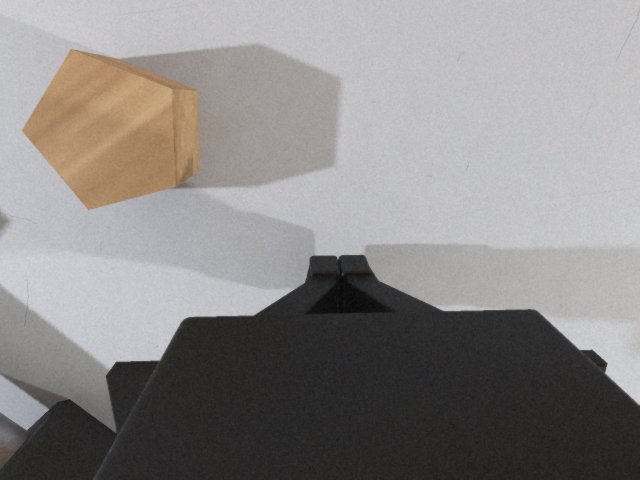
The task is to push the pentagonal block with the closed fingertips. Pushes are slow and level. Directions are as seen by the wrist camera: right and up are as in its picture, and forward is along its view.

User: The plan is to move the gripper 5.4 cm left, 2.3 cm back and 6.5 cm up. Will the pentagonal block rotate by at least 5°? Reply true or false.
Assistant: true

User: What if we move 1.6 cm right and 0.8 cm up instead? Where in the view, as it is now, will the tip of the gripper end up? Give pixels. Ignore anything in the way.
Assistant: (382, 262)

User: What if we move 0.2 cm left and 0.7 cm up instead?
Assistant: (333, 264)

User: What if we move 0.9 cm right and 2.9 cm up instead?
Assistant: (364, 202)

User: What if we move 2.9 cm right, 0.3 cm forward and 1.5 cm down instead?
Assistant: (416, 325)
